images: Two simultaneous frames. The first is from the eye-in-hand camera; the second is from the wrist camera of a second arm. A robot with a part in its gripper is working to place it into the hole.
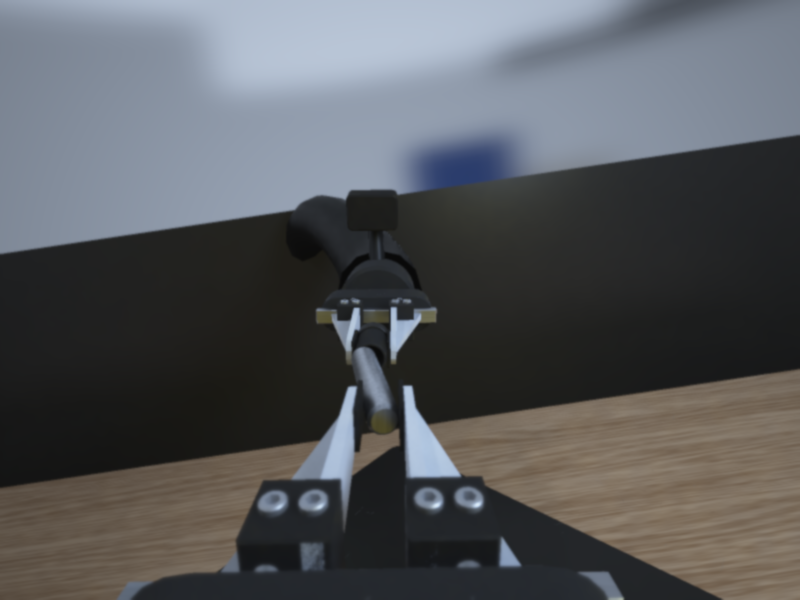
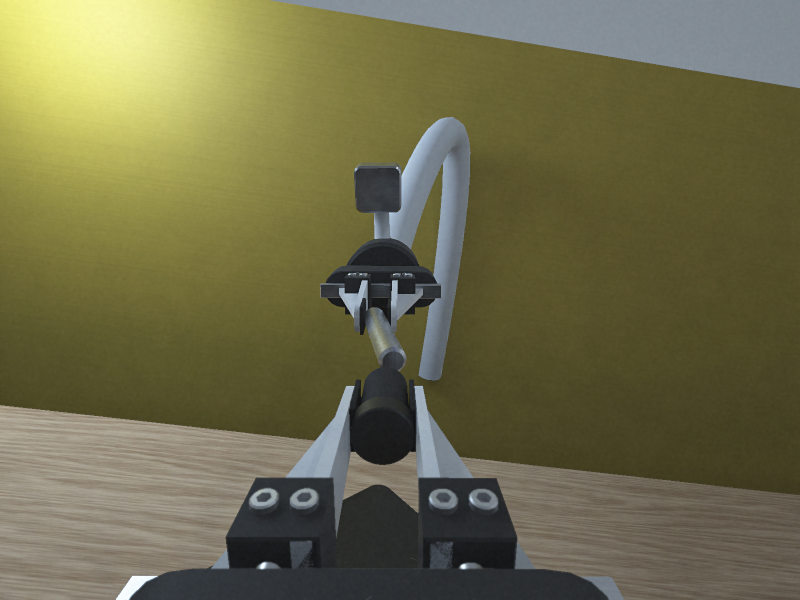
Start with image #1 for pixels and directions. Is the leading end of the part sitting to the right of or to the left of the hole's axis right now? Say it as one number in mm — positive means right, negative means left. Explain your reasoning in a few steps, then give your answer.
Leading end at [363, 357], hole at [370, 358]
Gap along the axis ≈ 12.5 mm
Pushed straight in, it lands at [364, 348]
Its miss has a component of 7.1 px left
Scale that way ≈ 1.92 px/mm
Offset = 7.1 / 1.92 = 3.7 mm
Answer: -3.7
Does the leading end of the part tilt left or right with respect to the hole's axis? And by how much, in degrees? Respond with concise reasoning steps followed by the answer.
Leading end at [363, 357]
50 mm back along its center line: [378, 404]
If it were straight, that would be at [353, 408]
The difference has a component of 24.2 px right
At about 2.71 px/mm, that's 24.2 / 2.71 = 8.9 mm
Its rear end leans asin(8.9 / 50) = 10° that way, so its leading end points left
Answer: Left, 10 degrees
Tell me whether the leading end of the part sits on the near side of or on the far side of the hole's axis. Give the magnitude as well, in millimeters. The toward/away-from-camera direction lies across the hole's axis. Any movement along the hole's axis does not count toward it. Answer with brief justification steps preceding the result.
Image #1: leading end at [363, 357], hole at [370, 358]
Image #2: leading end at [393, 361], hole at [385, 387]
Let g be the gap along the axis, d the offset away from image #1's camera, and s the offset to the right in image #1
s ≈ -3.7 mm
In image #1 it looks 0.0 mm out along the axis: 0.37 g + 0.93 d + 0.02 s = 0.0
In image #2 it looks 10.6 mm out along the axis: 0.44 g - 0.87 d - 0.21 s = 10.6
Solving: g = 12.6 mm, d = -4.9 mm
Answer: Near side, 4.9 mm
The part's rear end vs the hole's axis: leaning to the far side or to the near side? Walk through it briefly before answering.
Leading end at [363, 357]
50 mm back along its center line: [378, 404]
If it were straight, that would be at [353, 408]
The difference has a component of 6.6 px to the near side
At about 2.48 px/mm, that's 6.6 / 2.48 = 2.7 mm
Its rear end leans asin(2.7 / 50) = 3° that way, so its leading end points to the far side
Answer: Near side
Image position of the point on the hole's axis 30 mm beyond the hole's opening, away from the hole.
[366, 383]
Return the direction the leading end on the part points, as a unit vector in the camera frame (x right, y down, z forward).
[-0.20, -0.20, 0.96]
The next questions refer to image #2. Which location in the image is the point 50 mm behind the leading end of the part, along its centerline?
[376, 323]
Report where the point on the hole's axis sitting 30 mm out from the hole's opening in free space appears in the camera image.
[387, 357]
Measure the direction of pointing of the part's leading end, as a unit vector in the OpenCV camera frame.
[0.18, 0.25, -0.95]
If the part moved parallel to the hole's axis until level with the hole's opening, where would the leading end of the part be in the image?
[392, 374]
